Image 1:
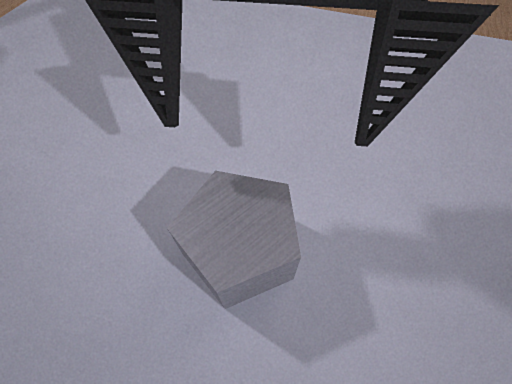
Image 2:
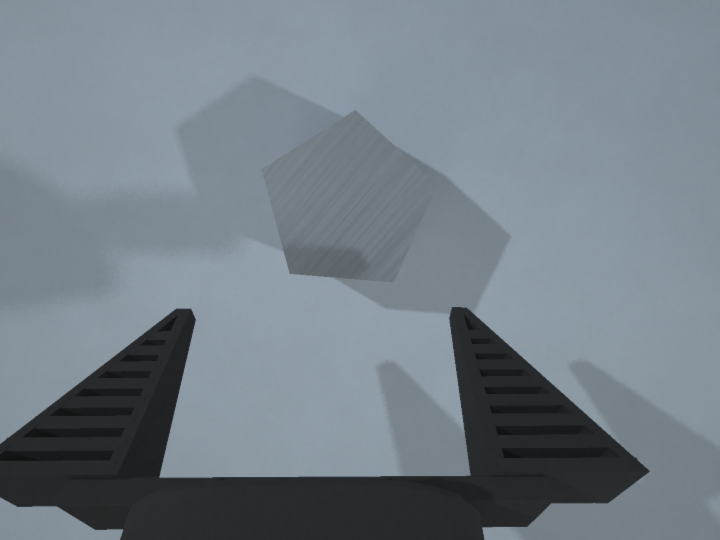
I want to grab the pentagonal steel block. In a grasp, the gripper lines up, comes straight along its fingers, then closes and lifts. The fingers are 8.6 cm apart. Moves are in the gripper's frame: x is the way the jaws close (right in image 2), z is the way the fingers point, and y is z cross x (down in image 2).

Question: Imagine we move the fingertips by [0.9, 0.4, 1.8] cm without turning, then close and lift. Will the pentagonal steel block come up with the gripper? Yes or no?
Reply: No

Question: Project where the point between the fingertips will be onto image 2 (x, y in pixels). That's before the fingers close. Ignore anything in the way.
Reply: [349, 281]

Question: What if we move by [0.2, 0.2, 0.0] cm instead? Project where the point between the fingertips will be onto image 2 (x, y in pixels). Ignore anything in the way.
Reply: [328, 317]

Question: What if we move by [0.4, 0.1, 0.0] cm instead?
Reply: [333, 315]
